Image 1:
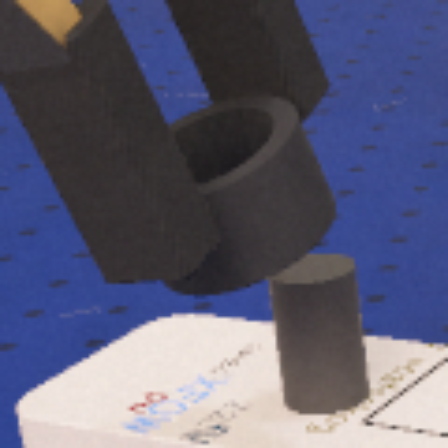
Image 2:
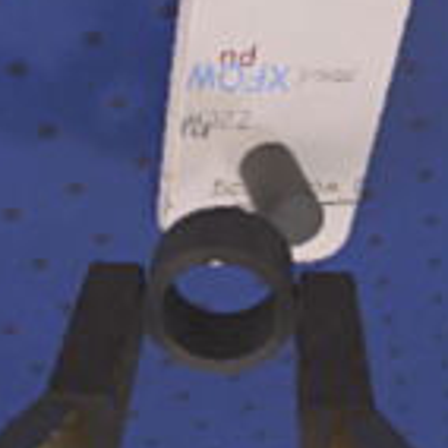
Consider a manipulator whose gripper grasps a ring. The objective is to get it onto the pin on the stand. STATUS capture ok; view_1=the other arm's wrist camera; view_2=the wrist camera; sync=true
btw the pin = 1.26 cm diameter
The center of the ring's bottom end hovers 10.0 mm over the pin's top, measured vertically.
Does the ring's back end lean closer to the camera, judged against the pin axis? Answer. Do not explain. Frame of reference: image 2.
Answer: yes
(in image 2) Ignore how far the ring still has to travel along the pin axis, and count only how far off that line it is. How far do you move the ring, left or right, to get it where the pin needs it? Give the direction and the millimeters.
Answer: 15.4 mm right
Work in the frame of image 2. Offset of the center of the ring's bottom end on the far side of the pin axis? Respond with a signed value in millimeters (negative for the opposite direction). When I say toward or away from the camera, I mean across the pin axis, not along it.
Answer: -5.5
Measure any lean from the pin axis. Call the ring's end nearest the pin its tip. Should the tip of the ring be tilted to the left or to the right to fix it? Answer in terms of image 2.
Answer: The tip should be tilted to the left.
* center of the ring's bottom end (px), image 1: [248, 239]
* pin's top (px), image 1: [311, 268]
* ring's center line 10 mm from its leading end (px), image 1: [218, 177]
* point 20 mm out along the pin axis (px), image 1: [294, 131]
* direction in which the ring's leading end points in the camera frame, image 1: [0.34, 0.76, 0.55]
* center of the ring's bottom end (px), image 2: [223, 267]
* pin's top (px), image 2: [294, 222]
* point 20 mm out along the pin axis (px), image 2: [328, 291]
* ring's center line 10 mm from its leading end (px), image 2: [220, 299]
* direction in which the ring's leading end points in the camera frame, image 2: [-0.02, -0.57, 0.82]
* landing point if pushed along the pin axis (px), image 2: [211, 234]
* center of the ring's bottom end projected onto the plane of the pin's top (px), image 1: [257, 309]
